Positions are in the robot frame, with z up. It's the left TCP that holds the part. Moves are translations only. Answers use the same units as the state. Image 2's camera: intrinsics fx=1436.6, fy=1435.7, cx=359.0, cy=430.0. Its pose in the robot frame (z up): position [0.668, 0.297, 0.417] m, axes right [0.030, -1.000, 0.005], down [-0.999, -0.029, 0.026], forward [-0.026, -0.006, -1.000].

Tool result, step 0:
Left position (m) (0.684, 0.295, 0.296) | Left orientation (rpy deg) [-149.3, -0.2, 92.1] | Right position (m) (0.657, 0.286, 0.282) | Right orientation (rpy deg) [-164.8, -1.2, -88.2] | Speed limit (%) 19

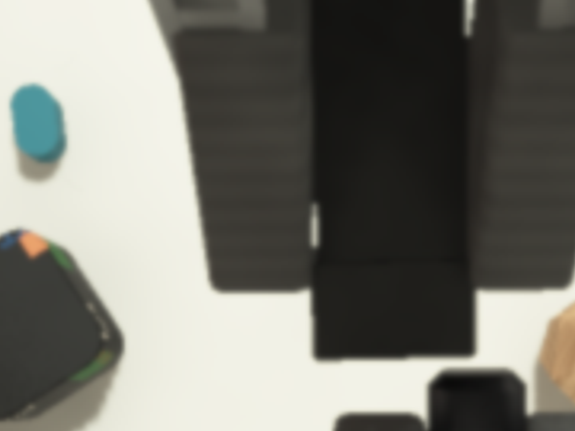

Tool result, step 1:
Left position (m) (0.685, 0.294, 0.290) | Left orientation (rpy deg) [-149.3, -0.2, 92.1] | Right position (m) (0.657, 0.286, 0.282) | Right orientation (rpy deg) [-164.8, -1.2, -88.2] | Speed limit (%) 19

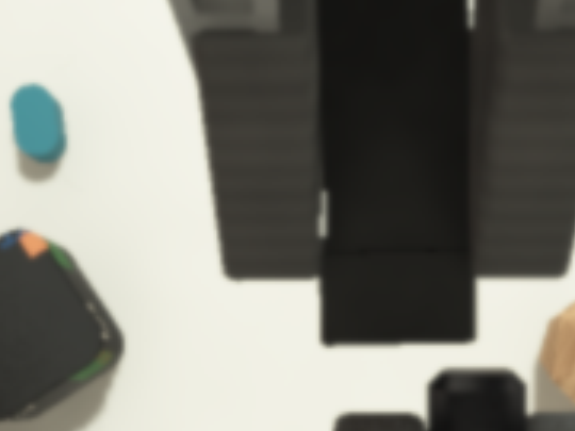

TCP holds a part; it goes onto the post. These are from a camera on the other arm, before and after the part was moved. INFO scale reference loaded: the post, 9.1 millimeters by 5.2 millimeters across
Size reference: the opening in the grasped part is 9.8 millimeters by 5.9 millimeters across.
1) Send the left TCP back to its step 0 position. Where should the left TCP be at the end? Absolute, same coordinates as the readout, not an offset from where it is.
(0.684, 0.295, 0.296)
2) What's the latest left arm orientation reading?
[-149.3, -0.2, 92.1]
